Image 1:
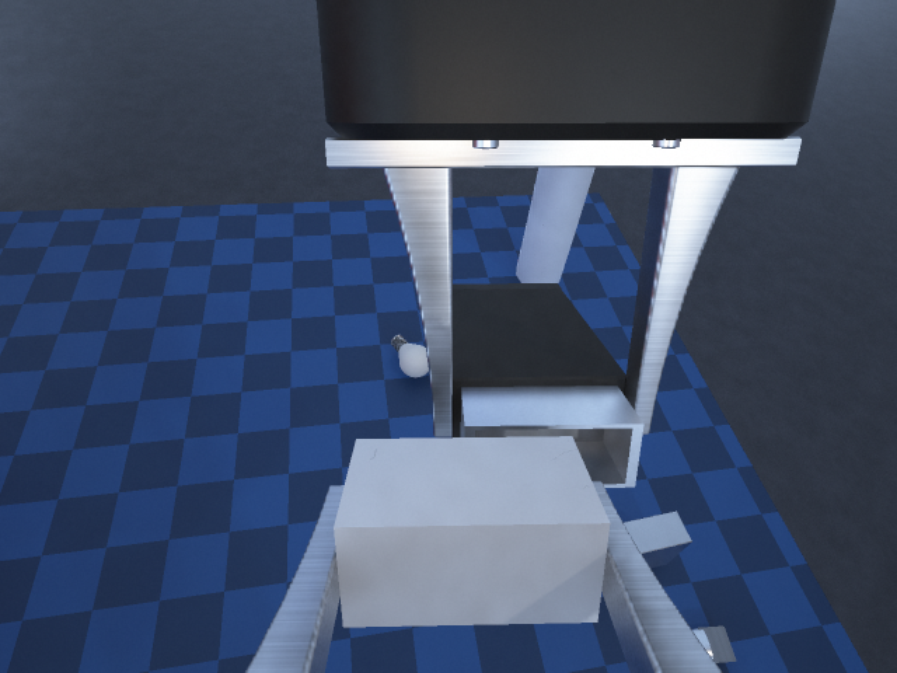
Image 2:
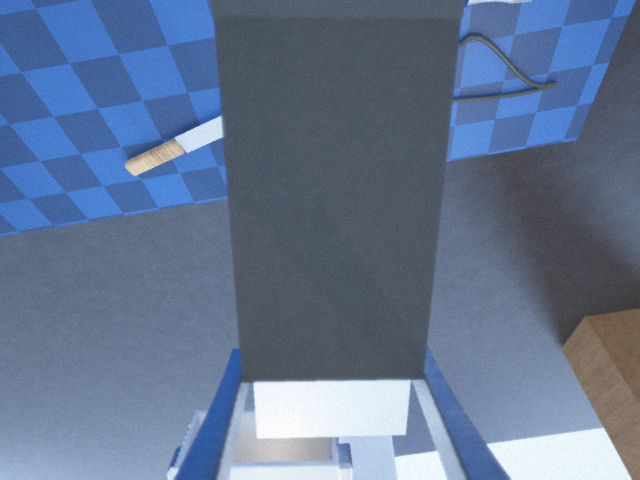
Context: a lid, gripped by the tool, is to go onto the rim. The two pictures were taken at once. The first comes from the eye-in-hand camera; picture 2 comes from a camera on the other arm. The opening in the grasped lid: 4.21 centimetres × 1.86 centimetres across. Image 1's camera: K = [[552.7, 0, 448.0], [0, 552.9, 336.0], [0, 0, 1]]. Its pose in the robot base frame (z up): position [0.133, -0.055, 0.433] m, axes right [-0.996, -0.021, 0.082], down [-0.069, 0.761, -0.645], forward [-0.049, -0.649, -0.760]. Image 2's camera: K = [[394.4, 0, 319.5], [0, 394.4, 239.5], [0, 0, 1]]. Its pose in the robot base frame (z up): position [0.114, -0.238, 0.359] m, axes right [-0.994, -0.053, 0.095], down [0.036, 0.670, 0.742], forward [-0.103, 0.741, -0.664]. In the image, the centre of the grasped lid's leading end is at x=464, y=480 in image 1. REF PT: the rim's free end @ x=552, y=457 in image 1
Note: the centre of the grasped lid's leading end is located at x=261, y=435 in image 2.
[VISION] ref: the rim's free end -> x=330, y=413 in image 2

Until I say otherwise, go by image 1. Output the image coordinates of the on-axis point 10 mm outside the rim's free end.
x=561, y=483

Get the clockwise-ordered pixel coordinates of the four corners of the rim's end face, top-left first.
x=464, y=426, x=644, y=424, x=635, y=487, x=464, y=489

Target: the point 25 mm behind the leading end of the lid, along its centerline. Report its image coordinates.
x=470, y=566

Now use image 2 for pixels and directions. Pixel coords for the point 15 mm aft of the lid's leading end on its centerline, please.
x=263, y=472

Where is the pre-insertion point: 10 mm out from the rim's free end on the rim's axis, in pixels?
x=329, y=439

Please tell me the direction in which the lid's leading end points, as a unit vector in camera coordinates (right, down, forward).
[0.00, -0.94, -0.33]

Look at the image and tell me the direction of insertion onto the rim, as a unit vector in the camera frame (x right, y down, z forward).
[0.00, -0.94, -0.33]

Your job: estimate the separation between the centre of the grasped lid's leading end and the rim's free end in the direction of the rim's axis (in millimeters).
8.1 mm

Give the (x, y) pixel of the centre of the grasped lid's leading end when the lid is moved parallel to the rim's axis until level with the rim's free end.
x=259, y=413

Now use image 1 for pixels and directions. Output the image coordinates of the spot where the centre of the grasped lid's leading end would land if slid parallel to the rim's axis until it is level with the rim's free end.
x=462, y=459

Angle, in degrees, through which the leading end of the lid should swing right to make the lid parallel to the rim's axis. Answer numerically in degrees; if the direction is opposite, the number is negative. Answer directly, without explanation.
0

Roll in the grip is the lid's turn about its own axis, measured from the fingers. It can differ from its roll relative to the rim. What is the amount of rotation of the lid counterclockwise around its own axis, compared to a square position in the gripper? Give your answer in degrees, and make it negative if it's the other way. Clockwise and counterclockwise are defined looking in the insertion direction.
0

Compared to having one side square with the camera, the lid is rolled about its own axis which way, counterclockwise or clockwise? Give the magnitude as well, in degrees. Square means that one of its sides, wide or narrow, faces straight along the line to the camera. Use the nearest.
clockwise, 4 degrees

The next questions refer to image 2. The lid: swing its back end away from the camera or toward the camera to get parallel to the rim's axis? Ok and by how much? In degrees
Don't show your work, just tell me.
0 degrees

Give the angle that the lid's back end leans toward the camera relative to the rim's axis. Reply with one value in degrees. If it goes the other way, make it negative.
0
